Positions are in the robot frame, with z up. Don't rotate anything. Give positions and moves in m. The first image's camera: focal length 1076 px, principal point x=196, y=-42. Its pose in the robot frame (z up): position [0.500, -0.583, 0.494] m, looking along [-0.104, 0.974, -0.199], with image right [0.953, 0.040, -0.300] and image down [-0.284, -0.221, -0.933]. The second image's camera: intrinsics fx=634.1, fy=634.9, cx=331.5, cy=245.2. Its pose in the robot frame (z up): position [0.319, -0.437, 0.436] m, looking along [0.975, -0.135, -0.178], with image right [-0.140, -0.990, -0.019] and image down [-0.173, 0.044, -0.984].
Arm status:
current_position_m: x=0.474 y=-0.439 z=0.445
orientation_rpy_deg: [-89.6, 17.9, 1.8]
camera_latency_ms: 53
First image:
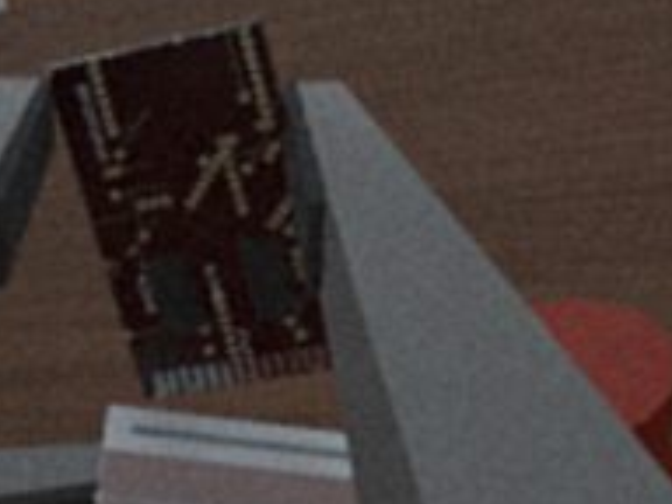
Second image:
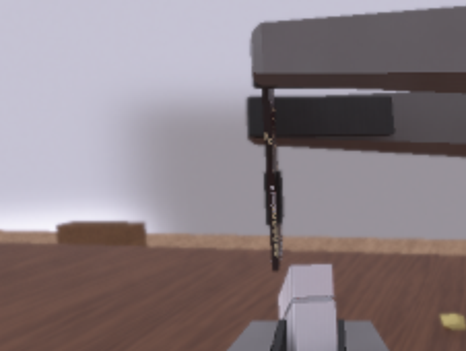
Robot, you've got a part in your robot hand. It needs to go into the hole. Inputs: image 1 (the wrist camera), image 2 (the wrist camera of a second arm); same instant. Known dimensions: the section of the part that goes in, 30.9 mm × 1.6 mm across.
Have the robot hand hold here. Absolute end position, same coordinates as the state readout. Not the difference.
x=0.474 y=-0.439 z=0.445
